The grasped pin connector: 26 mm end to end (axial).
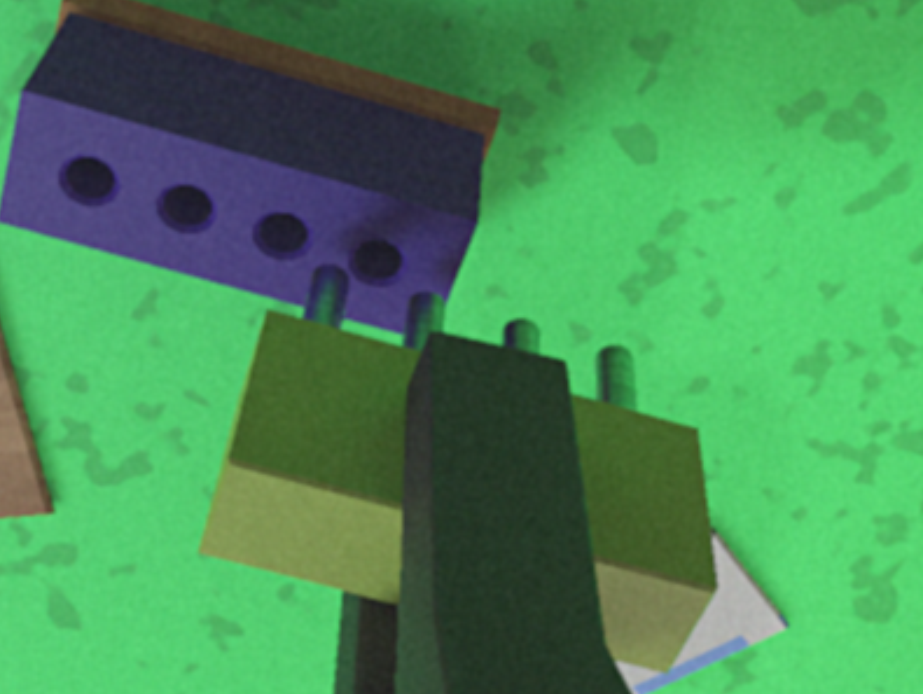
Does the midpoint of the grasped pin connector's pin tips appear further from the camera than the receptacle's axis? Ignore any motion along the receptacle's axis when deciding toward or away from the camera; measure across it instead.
Yes
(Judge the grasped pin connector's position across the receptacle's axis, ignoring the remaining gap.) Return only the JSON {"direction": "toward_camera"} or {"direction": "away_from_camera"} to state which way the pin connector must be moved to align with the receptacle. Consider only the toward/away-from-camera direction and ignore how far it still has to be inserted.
{"direction": "toward_camera"}
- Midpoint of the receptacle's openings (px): (234,222)
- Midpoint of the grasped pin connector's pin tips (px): (473,319)
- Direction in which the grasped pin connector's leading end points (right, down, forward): [0.06, -0.50, 0.86]
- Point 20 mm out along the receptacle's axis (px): (182,389)
